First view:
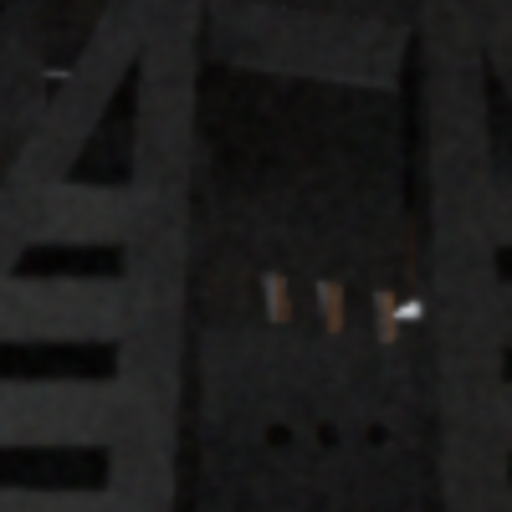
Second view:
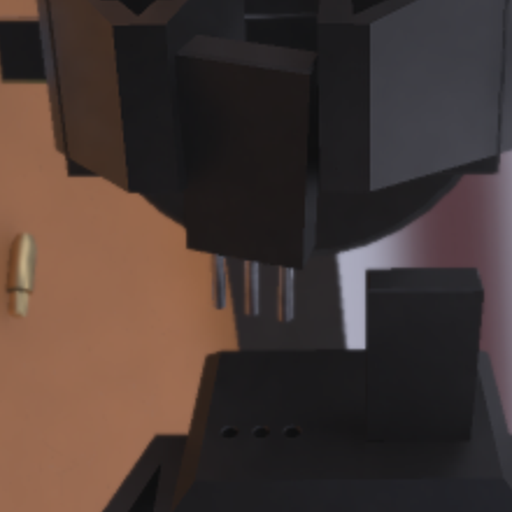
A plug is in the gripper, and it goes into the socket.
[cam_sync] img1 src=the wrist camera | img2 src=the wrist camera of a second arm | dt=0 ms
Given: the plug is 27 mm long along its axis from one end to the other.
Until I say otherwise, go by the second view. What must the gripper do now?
Tilt the plug's rear end 3° to the left and 6° away from the viewer, pivoting on its tip. Twist it 13° anticlockwise, as seen from its rear end. Then slide it straight in.

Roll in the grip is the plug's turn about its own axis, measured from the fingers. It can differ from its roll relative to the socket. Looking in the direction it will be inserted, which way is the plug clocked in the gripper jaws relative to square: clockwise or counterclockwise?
Clockwise

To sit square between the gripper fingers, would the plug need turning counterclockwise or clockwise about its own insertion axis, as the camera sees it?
Counterclockwise

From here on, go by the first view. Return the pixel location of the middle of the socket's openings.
[329, 433]

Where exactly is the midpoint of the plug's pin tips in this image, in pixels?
[332, 324]

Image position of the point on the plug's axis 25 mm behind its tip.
[307, 68]

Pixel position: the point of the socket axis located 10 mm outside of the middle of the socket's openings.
[330, 366]

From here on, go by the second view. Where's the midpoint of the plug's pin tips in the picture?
[251, 311]

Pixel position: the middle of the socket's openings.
[260, 431]

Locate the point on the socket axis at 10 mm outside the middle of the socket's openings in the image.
[255, 358]

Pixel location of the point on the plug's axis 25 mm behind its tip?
[250, 79]

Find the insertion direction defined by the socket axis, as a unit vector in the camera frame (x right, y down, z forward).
[0.00, 0.85, 0.53]

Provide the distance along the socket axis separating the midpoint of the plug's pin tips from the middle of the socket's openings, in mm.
15.9 mm

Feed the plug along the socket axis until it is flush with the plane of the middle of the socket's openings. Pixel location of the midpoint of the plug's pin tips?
[260, 431]

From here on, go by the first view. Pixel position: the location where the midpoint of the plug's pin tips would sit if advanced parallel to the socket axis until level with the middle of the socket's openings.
[329, 434]
